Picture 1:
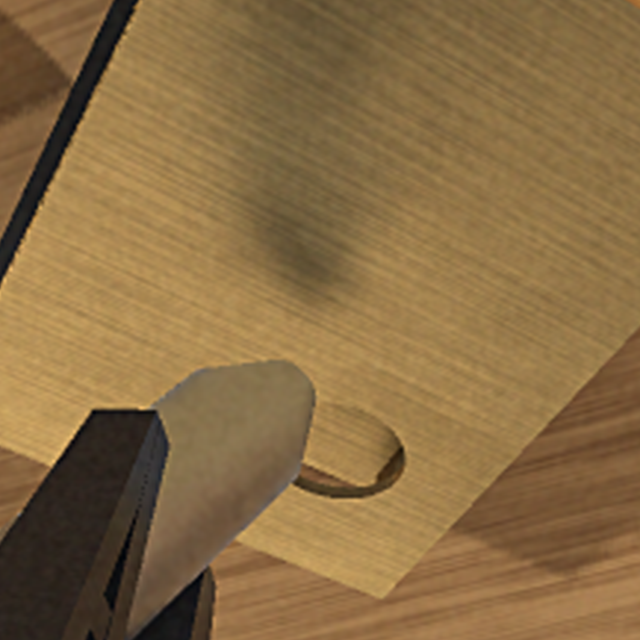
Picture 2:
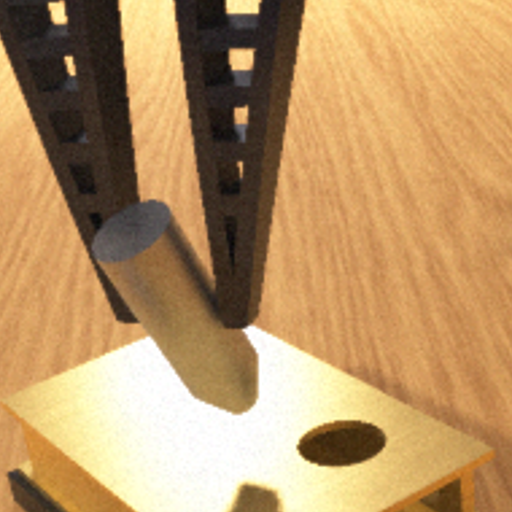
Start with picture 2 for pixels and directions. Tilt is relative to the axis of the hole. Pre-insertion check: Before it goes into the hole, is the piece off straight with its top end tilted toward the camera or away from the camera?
Its top end is tilted 16° toward the camera.
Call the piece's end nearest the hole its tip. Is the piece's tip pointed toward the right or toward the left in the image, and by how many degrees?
Toward the right, 18°
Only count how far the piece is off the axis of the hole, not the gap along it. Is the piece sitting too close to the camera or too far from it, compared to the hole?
Too far
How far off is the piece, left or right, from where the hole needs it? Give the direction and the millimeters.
16.3 mm left
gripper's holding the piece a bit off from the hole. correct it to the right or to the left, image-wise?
to the right
